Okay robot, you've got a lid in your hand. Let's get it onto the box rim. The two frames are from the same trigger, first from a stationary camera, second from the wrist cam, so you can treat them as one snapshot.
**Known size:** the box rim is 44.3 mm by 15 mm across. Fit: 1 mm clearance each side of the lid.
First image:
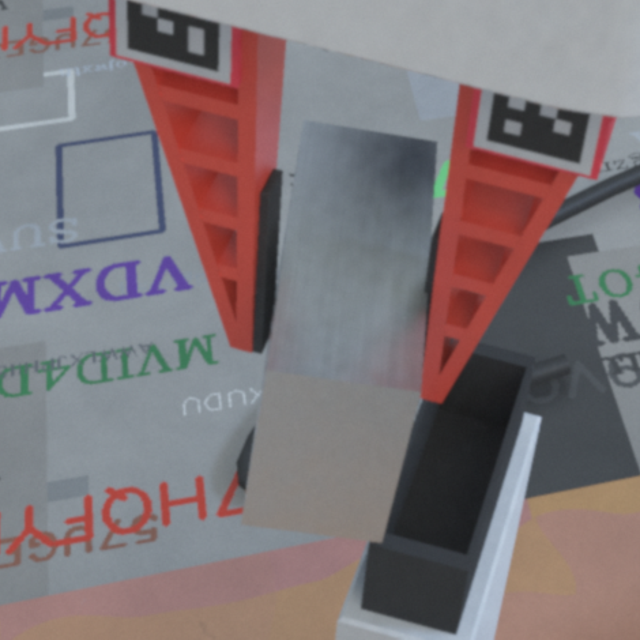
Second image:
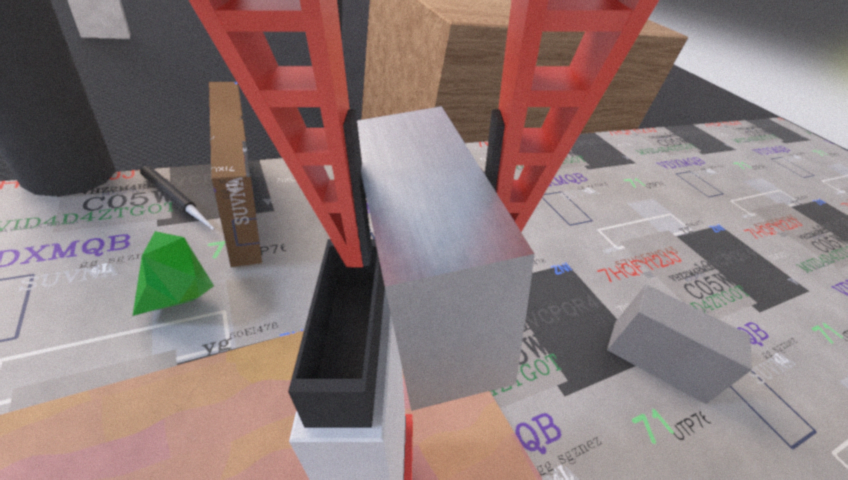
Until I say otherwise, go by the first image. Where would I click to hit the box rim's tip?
(457, 445)
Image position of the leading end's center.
(326, 402)
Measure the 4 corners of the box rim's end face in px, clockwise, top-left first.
(446, 333), (535, 357), (468, 570), (368, 543)
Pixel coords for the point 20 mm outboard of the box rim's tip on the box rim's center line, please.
(471, 357)
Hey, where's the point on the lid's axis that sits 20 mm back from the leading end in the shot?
(344, 316)
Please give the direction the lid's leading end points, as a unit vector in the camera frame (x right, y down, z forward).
[-0.21, 0.70, 0.68]
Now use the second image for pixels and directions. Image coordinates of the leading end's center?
(433, 299)
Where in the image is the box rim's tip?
(343, 302)
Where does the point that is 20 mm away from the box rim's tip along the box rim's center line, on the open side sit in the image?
(329, 239)
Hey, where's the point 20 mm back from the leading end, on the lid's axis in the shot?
(426, 234)
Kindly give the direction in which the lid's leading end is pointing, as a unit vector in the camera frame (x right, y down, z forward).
[0.08, 0.74, 0.66]
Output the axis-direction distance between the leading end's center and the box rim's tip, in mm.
1.4
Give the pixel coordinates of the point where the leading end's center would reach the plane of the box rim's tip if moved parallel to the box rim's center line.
(432, 303)
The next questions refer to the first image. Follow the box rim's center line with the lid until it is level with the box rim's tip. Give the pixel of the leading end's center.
(326, 408)
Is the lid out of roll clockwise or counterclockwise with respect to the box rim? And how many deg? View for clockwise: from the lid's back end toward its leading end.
13° counterclockwise
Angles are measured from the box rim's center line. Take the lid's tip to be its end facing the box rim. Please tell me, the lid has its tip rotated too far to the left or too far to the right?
Too far to the left.
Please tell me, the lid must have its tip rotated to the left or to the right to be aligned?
To the right.
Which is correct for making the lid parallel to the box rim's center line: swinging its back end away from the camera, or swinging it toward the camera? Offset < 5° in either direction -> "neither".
neither
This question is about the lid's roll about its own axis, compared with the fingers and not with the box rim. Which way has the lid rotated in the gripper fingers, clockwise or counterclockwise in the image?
Counterclockwise
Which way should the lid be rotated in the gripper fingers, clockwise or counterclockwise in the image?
Clockwise
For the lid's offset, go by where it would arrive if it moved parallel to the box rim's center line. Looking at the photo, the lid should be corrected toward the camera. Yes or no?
Yes
